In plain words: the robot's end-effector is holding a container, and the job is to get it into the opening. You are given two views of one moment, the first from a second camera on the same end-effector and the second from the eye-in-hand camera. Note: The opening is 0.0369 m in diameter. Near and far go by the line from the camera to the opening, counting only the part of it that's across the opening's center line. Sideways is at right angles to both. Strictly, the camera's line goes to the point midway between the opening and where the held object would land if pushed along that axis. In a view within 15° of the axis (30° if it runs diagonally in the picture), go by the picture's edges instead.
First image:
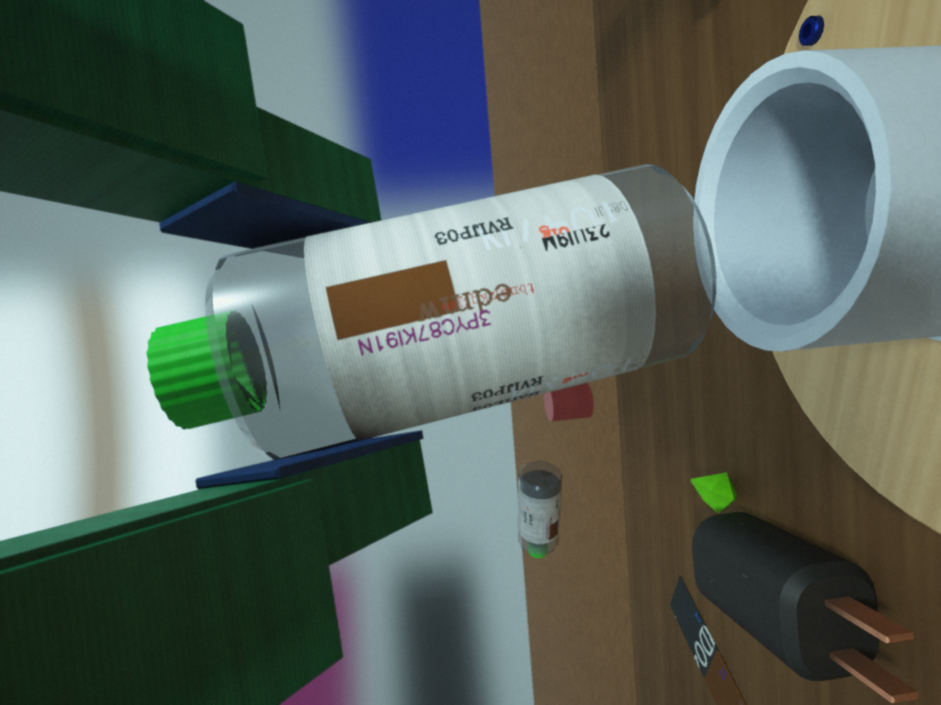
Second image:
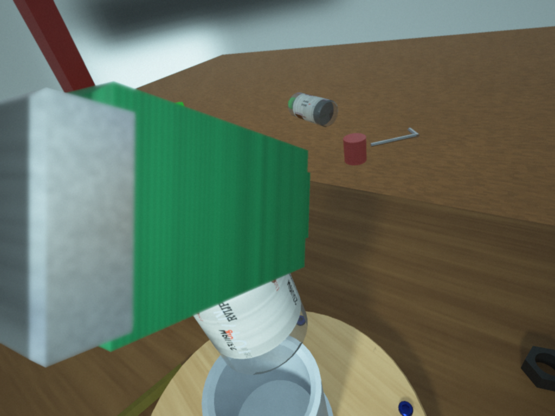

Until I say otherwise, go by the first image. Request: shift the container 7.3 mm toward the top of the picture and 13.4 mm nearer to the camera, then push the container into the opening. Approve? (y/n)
No. Swing the container's rear end 8.4° toward the top of the picture, pivoting on its leading end. Then make that move, and guide it straight in.
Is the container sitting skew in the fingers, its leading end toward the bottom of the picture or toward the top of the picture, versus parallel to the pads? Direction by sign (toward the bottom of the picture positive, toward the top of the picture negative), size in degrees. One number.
-3.8
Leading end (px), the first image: x=664, y=262
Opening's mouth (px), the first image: x=766, y=211
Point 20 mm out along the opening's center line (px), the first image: x=646, y=219
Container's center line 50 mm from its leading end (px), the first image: x=400, y=324
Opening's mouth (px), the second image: x=260, y=385
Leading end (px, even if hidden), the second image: x=264, y=332
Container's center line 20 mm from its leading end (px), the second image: x=246, y=298
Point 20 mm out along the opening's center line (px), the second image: x=248, y=357
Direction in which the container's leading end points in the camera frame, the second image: [0.31, 0.81, 0.49]
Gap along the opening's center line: 10.6 mm
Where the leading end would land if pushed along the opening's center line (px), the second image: x=269, y=347
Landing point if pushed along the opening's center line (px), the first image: x=718, y=258
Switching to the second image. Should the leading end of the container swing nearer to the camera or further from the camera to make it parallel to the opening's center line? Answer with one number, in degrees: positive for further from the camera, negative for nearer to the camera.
6.6
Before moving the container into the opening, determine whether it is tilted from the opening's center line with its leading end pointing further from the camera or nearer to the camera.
Nearer
